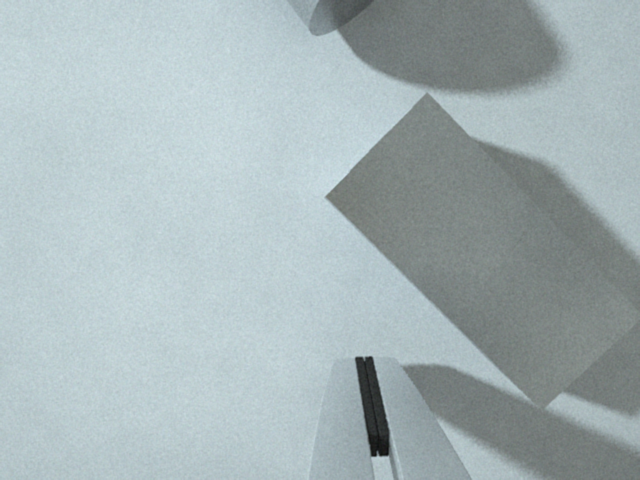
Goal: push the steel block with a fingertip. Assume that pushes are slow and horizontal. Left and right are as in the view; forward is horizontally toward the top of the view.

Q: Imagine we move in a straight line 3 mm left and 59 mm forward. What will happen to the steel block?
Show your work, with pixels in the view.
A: The push goes from [363, 366] to [355, 130].
In the view, it goes mostly up.
The center of mass is at [467, 250]. Projected to the push's height, it's at [463, 249].
The push's line passes left of the center of mass.
Pushing up, left of the center of mass, turns it clockwise.
Answer: It slides, and turns clockwise by about 30° (seen from above).
